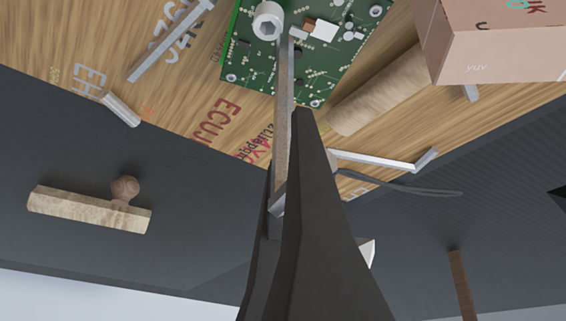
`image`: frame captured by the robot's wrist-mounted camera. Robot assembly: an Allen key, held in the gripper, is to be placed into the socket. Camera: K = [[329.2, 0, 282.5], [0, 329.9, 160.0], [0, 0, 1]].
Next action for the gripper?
Swing the Allen key's rear end 2 degrees left, pivoting on its tip. Twist it 3 degrees counterclockwise, as seen from its rear end. Shift the Allen key 0.008 m left and 0.002 m closer to the camera. Then guide it straight in.
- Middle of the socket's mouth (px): (267, 28)
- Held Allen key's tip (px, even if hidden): (285, 38)
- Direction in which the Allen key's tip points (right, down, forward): [0.02, -0.85, 0.53]
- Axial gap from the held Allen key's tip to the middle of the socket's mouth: 0.003 m
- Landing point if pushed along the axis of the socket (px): (285, 34)
